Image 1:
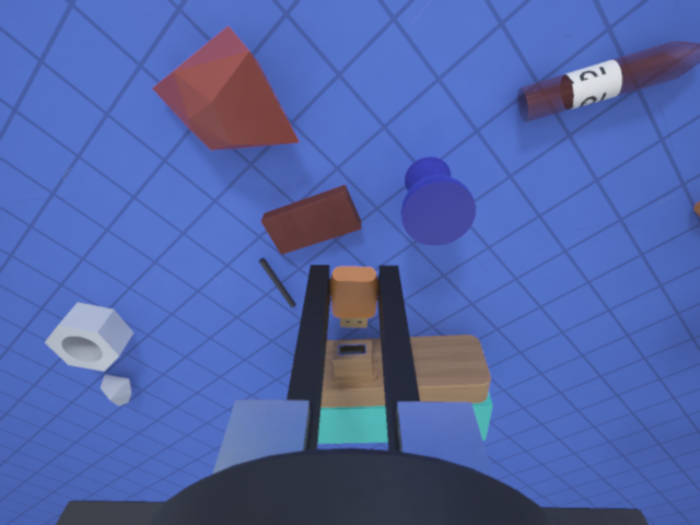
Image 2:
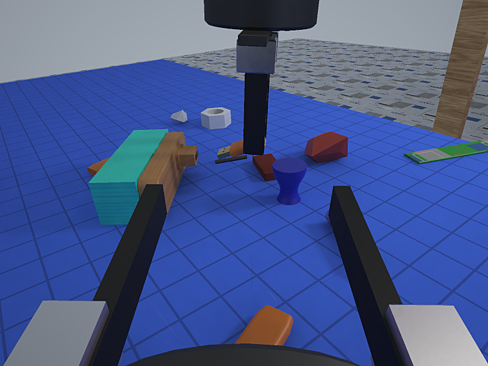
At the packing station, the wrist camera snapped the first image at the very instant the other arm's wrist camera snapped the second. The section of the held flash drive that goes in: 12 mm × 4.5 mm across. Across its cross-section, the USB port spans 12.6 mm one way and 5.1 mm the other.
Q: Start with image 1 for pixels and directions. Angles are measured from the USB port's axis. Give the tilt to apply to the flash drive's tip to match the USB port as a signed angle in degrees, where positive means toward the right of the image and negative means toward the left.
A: +3°
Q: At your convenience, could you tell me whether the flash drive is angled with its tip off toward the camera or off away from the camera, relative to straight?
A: Away
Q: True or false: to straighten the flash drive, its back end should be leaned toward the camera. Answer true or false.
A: false
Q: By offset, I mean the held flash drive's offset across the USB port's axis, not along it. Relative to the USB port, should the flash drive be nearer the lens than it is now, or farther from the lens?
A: Farther
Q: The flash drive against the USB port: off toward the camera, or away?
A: toward the camera
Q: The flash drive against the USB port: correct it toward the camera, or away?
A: away
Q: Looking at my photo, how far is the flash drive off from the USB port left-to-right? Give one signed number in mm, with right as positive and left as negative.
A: +2.3 mm
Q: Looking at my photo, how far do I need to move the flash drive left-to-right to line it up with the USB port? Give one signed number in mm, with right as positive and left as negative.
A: -2.3 mm
